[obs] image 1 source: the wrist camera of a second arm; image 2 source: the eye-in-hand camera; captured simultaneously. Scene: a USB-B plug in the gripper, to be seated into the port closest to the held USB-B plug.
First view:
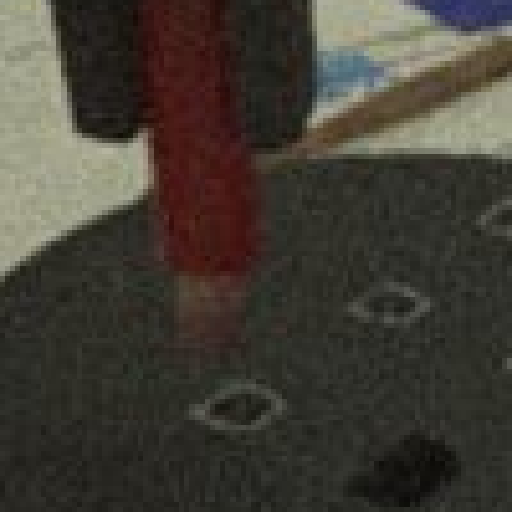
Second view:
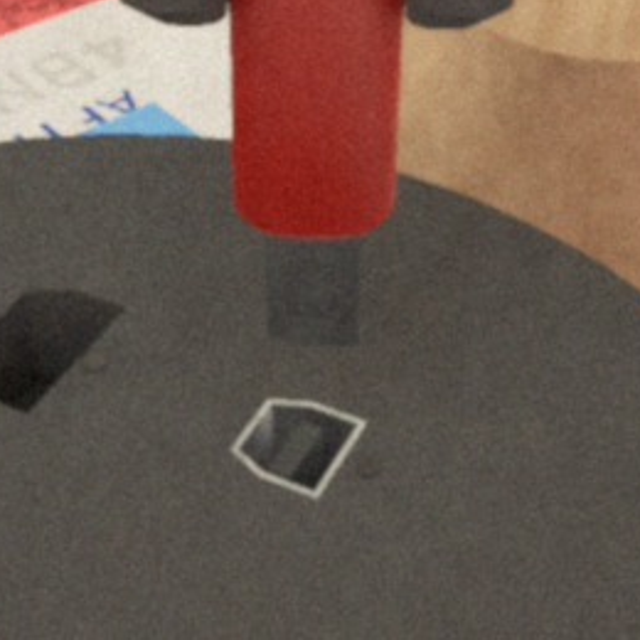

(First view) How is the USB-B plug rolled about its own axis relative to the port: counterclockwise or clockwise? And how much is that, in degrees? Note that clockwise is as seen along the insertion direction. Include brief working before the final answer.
Across its tip, its midline runs from (192, 339) to (248, 343)
Matched to the port, that would run from (199, 332) to (242, 349)
So it's rolled about 26° counterclockwise
Final answer: 26 degrees counterclockwise

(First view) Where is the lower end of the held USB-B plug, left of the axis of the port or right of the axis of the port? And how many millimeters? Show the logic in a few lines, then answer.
Tip at (220, 341), port at (242, 407)
Gap along the axis ≈ 11.6 mm
Pushed straight in, it lands at (227, 418)
Its miss has a component of 15.6 px left
Scale that way ≈ 7.7 px/mm
Offset = 15.6 / 7.7 = 2.0 mm
Final answer: 2.0 mm left

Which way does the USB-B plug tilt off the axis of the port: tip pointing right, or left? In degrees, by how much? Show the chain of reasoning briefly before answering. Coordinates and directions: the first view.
Tip at (220, 341)
30 mm back along its center line: (200, 119)
If it were straight, that would be at (200, 119)
The difference has a component of 0.0 px left
At about 8.61 px/mm, that's 0.0 / 8.61 = 0.0 mm
Its top leans asin(0.0 / 30) = 0° that way
Final answer: 0 degrees

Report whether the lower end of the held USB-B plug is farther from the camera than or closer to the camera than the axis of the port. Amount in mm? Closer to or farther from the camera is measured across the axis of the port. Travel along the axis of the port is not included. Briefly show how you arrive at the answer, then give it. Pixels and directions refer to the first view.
The first view: tip at (220, 341), port at (242, 407)
The second view: tip at (312, 314), port at (295, 441)
Let g be the gap along the axis, d the offset away from the first view's camera, and s the offset to the right in the first view
s ≈ -2.0 mm
In the first view it looks 8.6 mm out along the axis: 0.84 g + 0.54 d = 8.6
In the second view it looks 10.1 mm out along the axis: 0.7 g - 0.69 d - 0.2 s = 10.1
Solving: g = 11.7 mm, d = -2.2 mm
Final answer: 2.2 mm closer

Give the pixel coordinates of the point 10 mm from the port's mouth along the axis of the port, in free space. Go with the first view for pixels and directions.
(236, 341)

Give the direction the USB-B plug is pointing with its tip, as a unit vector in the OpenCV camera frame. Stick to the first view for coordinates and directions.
[0.01, 0.81, 0.58]

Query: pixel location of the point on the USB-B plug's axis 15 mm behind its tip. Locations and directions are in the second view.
(314, 165)

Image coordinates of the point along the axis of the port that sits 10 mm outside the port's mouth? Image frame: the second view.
(296, 352)

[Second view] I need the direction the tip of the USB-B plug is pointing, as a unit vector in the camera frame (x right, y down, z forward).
[-0.01, 0.86, 0.51]

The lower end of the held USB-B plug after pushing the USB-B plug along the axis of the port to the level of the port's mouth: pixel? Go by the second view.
(311, 418)
